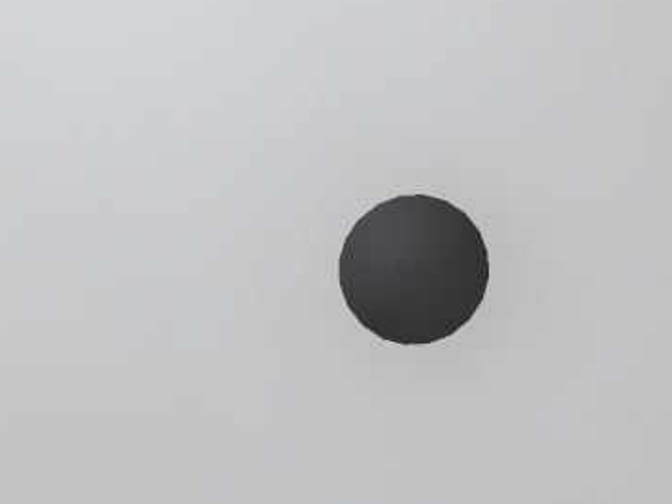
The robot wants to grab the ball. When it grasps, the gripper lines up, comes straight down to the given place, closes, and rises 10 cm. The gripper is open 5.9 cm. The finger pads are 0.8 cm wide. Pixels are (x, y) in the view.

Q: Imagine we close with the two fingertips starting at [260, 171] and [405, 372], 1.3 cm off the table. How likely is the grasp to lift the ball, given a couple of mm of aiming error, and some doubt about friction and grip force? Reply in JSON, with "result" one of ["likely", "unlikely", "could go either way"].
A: {"result": "unlikely"}
